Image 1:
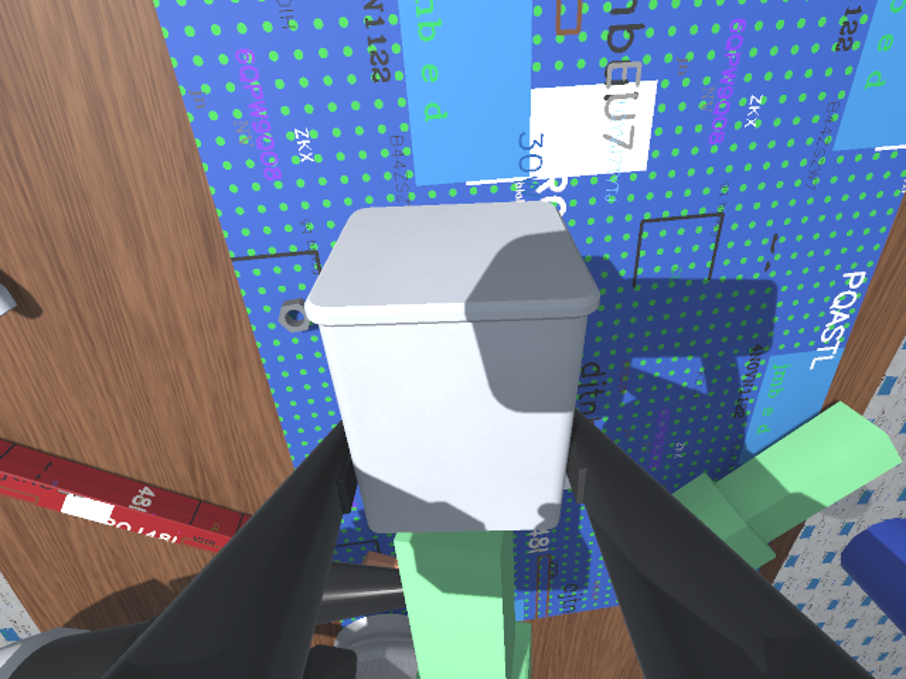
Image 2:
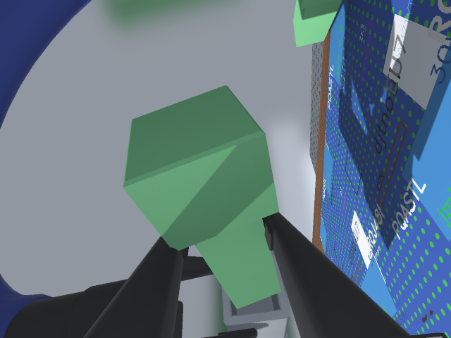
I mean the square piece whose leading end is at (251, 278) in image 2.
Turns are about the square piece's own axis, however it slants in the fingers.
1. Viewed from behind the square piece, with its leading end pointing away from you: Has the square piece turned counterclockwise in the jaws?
yes

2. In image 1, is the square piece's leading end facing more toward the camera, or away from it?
toward

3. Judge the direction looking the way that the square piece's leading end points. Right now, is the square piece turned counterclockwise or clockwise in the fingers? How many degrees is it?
11 degrees counterclockwise
